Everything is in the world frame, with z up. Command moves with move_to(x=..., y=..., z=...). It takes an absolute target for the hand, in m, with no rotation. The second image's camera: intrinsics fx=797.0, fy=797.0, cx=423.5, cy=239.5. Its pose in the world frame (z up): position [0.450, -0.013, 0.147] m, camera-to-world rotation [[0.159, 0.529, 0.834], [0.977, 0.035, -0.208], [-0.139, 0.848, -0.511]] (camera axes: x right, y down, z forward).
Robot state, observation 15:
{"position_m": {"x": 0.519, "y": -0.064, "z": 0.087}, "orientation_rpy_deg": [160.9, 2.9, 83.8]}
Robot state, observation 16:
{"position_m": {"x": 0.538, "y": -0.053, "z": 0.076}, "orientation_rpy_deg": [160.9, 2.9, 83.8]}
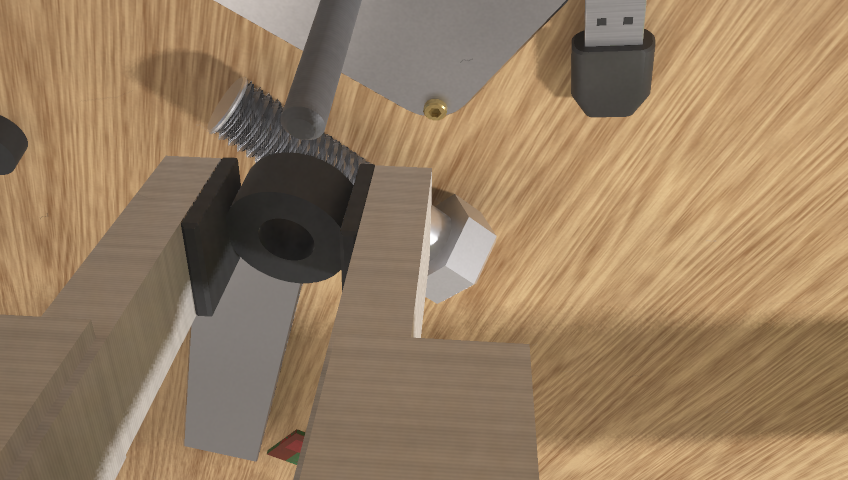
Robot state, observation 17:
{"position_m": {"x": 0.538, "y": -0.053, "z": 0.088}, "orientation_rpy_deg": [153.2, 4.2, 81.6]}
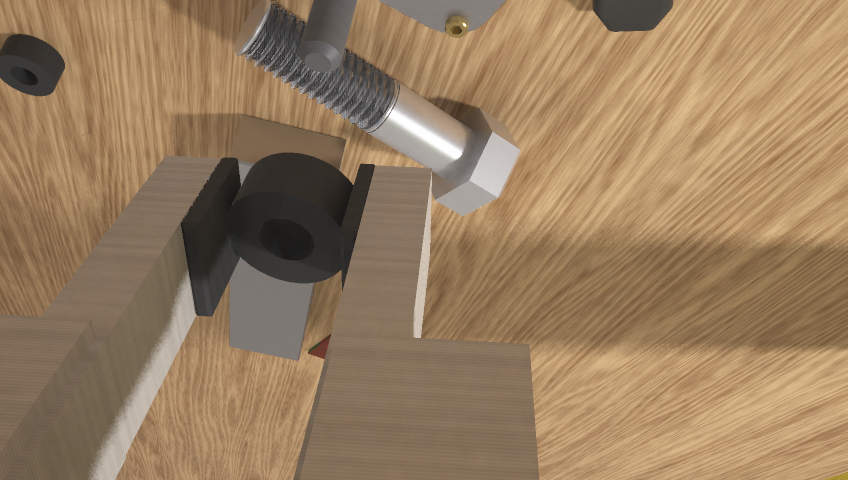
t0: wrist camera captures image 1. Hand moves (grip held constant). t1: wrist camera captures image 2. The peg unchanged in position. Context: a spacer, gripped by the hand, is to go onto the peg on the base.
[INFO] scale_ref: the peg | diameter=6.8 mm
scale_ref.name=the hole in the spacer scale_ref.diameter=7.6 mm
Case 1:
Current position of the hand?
{"x": 0.538, "y": -0.053, "z": 0.088}
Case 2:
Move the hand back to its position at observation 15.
move_to(x=0.519, y=-0.064, z=0.087)
